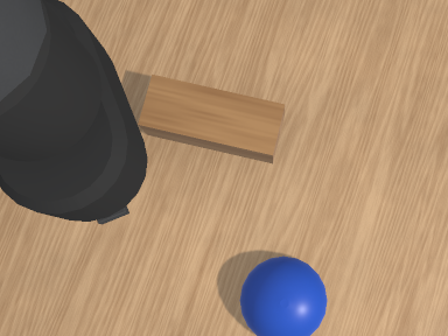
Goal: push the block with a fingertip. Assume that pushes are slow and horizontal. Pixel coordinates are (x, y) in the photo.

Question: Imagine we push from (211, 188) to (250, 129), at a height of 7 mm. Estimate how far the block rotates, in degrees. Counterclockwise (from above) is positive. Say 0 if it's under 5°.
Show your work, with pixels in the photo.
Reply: In the photo, it goes mostly up.
The center of mass is at (214, 120).
The push's line passes right of the center of mass.
Pushing up, right of the center of mass, turns it counterclockwise.
Answer: 33
